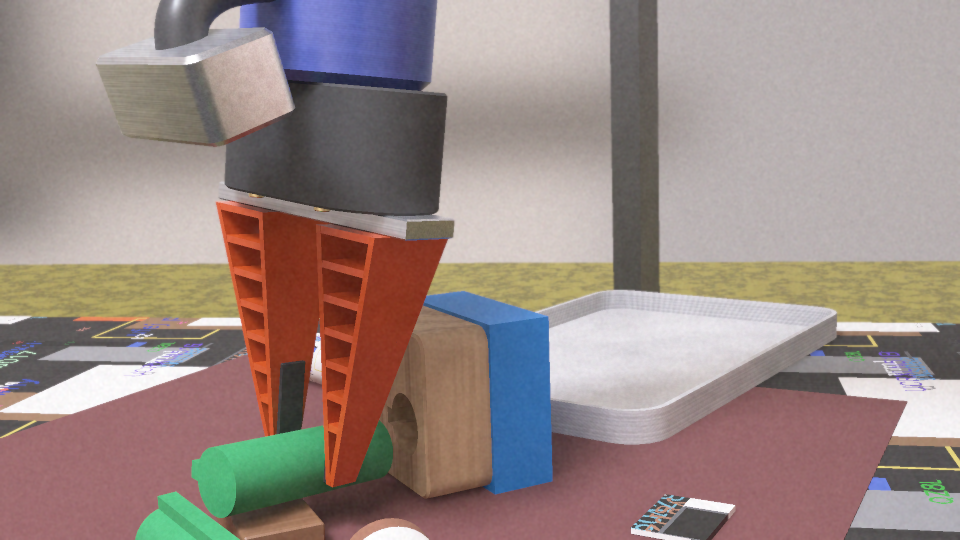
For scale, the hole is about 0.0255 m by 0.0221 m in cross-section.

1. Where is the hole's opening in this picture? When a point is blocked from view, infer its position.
(404, 424)

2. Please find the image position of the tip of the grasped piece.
(372, 447)

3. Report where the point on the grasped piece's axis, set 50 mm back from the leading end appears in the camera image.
(249, 475)

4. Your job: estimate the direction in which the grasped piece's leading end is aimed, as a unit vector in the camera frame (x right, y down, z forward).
[0.70, -0.05, 0.72]

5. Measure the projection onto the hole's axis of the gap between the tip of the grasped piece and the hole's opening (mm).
12.5 mm

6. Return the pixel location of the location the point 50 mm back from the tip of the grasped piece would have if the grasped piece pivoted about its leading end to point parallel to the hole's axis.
(229, 475)

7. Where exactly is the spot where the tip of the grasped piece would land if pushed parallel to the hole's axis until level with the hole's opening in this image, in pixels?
(405, 441)

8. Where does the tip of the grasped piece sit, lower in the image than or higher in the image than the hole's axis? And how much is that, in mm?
Lower, 5.8 mm

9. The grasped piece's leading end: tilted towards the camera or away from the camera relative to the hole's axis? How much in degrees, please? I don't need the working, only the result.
Away, 18°

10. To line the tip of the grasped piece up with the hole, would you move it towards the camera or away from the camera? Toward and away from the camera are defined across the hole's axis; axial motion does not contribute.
Towards
